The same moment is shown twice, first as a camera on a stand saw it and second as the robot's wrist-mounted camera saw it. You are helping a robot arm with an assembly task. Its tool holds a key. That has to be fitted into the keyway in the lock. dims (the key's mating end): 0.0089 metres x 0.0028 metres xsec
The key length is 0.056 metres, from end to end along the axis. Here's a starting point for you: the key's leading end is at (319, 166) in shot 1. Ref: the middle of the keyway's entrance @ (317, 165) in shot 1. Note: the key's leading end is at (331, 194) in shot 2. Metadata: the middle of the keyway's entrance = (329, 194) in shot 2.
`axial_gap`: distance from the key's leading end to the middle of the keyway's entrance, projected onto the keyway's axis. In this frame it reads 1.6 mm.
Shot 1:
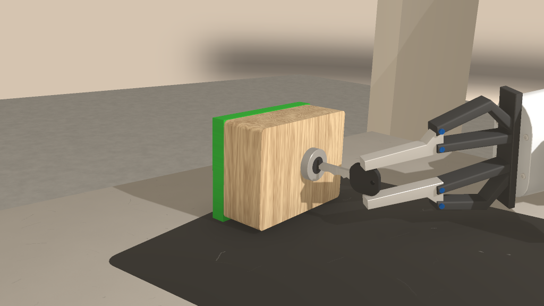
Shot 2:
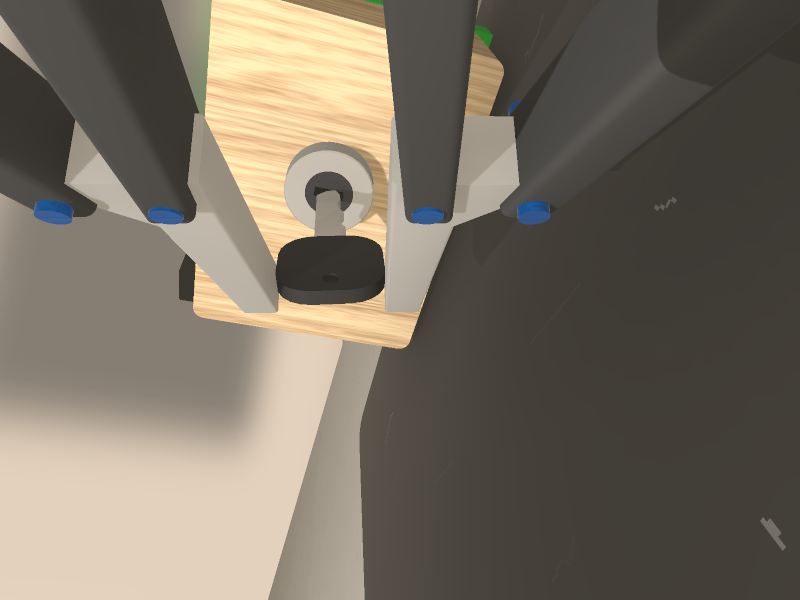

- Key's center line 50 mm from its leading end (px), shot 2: (331, 283)

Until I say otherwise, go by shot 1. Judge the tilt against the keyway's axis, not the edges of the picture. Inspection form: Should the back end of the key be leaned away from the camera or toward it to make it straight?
The back end should be leaned 2° toward the camera.

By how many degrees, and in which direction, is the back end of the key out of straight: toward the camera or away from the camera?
2°, away from the camera

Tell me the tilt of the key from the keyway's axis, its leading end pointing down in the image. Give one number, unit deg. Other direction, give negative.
-1

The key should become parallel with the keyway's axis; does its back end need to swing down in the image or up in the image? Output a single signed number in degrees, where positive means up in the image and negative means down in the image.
1

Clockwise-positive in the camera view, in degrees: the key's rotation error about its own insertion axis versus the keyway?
-14°

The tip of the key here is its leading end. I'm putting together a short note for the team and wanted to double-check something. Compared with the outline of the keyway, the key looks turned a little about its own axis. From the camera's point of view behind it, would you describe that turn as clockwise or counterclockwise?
Counterclockwise

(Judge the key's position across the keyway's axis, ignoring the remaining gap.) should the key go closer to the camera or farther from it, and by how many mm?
closer to the camera, 1 mm
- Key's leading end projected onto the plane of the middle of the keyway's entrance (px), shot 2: (332, 192)
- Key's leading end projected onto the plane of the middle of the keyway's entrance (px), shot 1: (318, 166)
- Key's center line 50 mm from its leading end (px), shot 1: (372, 181)
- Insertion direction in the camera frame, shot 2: [-0.06, -0.59, 0.81]
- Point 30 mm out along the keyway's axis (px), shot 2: (324, 243)

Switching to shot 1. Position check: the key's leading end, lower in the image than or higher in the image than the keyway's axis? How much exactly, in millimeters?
Lower, 1 mm
